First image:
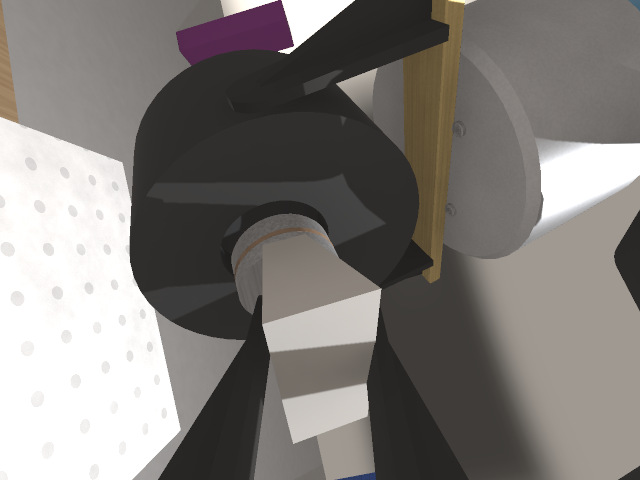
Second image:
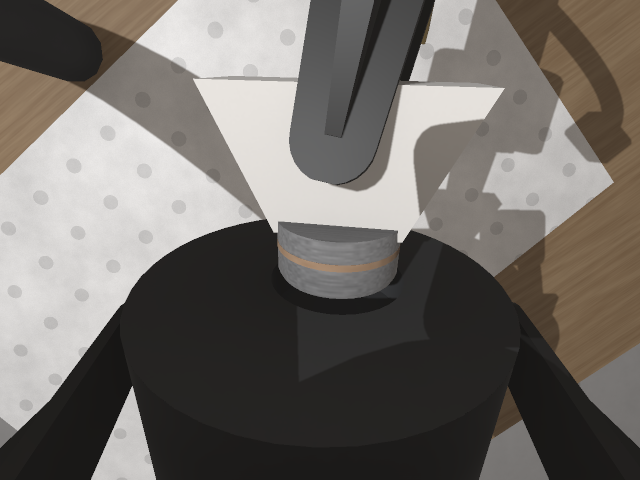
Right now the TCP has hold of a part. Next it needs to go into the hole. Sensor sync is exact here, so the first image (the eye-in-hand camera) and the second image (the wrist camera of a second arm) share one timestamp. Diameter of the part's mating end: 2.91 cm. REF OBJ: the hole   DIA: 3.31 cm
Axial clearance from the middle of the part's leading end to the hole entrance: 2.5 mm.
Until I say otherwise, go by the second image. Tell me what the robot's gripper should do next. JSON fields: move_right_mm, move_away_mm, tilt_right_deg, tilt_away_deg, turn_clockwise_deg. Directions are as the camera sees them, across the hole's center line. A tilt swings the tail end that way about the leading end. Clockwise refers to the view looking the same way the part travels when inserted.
{"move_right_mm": 0.1, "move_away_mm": 0.5, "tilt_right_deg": 0, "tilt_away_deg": 0, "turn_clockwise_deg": 0}
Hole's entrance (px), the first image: [276, 245]
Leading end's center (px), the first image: [280, 251]
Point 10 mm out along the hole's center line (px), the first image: [285, 269]
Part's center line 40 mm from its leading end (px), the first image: [324, 370]
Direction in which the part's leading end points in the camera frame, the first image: [-0.32, -0.64, 0.70]
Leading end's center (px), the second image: [337, 267]
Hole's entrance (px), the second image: [337, 275]
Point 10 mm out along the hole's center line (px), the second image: [338, 239]
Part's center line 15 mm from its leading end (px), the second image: [339, 211]
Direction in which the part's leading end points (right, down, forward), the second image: [-0.02, 0.91, 0.42]
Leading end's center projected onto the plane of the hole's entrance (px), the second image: [336, 276]
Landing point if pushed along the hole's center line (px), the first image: [278, 245]
